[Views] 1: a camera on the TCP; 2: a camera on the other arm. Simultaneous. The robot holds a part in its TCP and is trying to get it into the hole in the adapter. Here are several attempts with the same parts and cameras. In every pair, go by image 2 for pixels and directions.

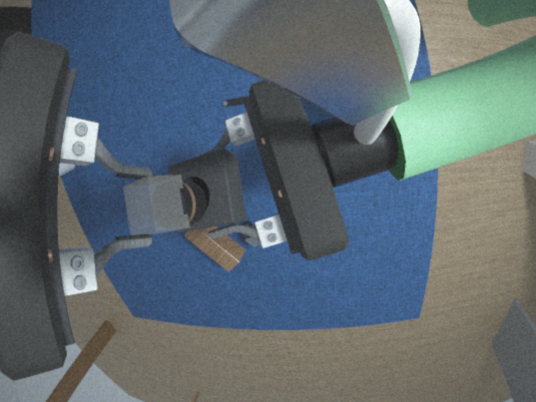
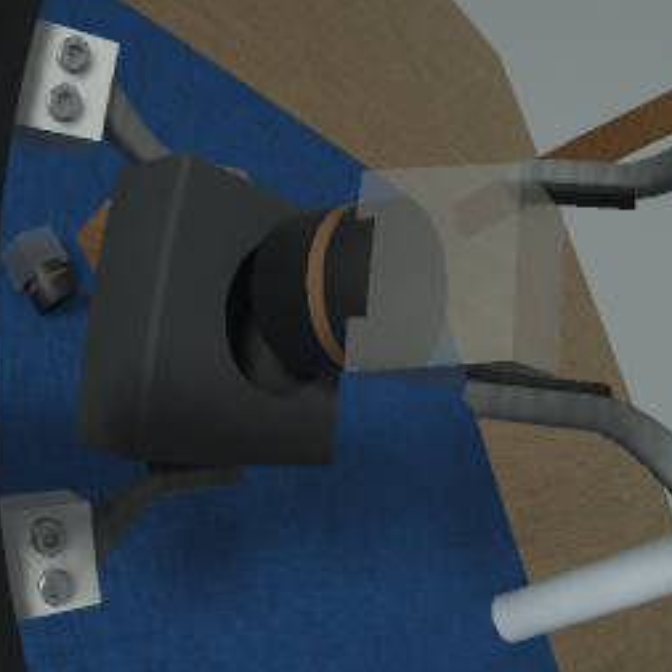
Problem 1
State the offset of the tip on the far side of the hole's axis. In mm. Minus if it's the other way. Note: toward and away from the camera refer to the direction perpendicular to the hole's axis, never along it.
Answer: -0.2

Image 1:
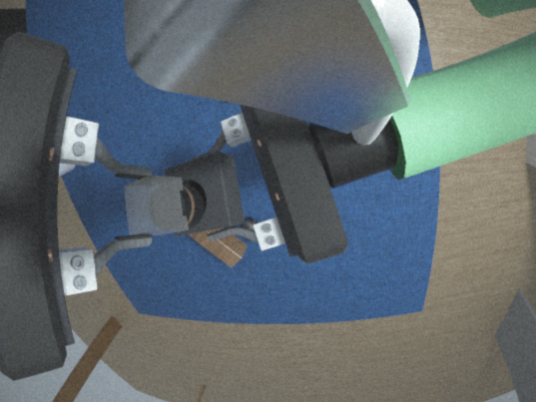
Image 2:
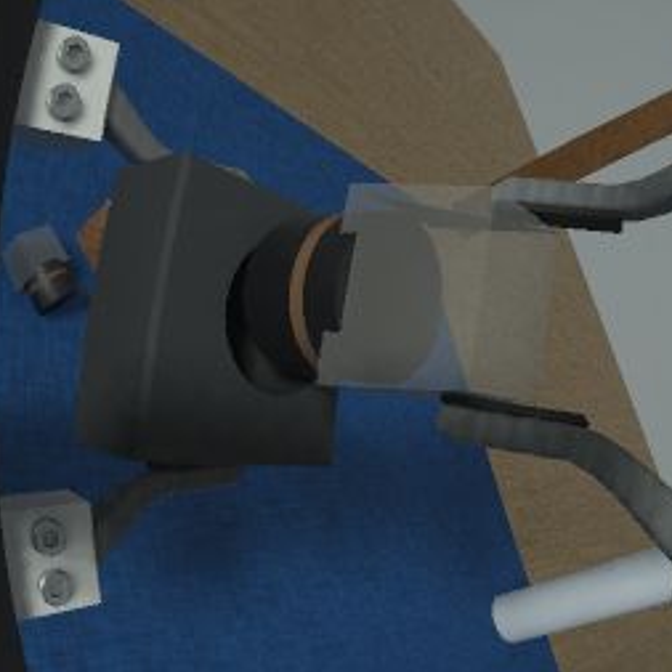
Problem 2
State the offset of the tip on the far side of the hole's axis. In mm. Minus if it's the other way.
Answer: 1.0

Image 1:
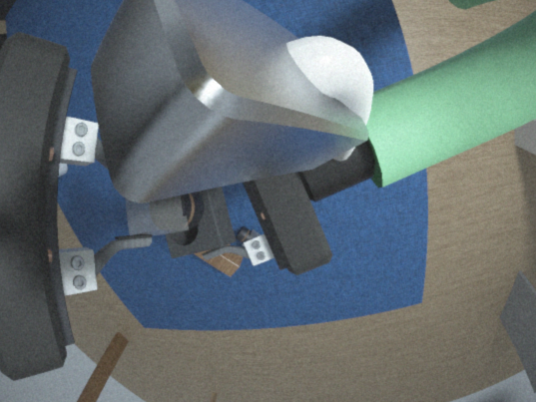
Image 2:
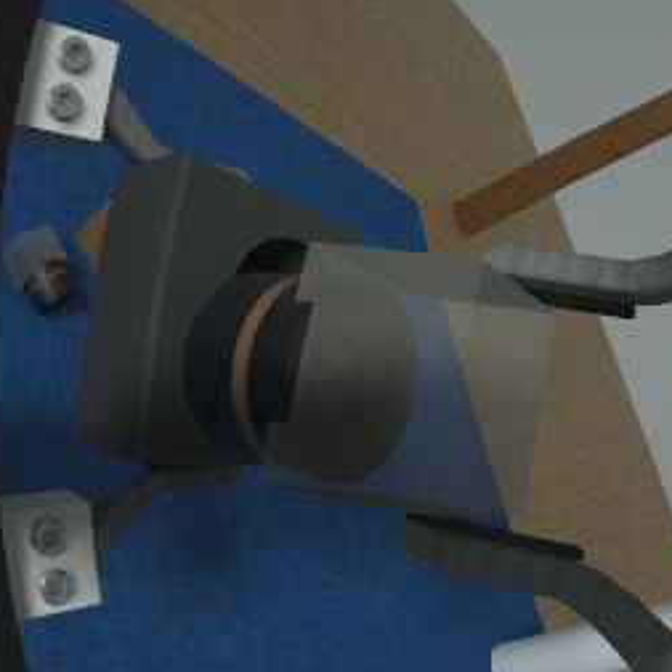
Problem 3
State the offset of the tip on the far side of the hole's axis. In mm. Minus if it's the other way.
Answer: -14.9

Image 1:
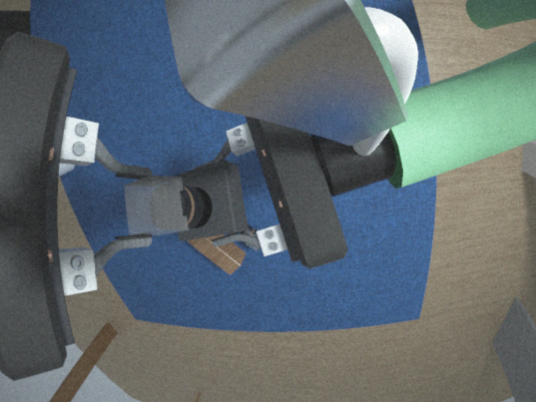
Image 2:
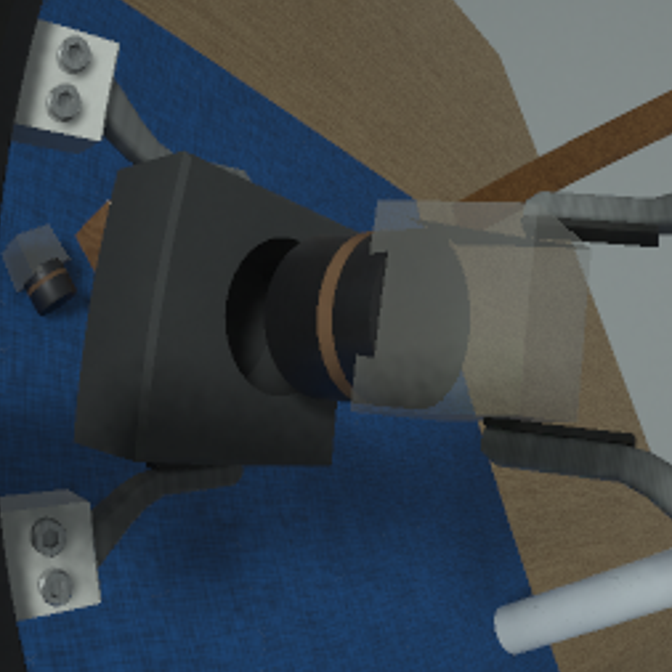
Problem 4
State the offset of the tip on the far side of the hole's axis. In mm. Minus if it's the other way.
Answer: 0.0

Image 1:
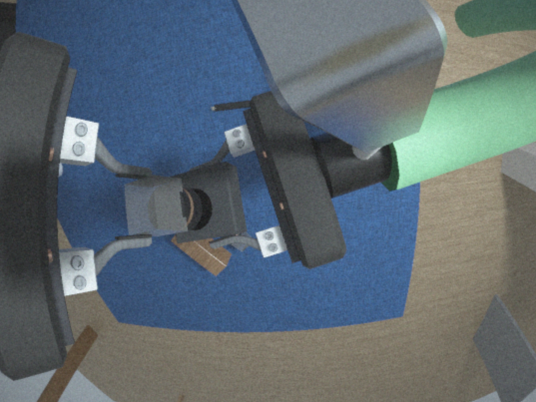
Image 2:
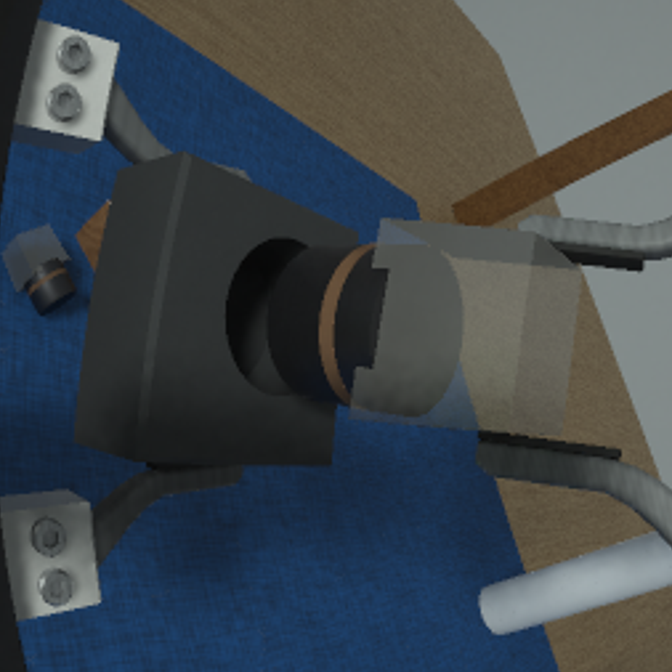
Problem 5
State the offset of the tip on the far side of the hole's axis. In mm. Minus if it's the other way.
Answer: 3.0
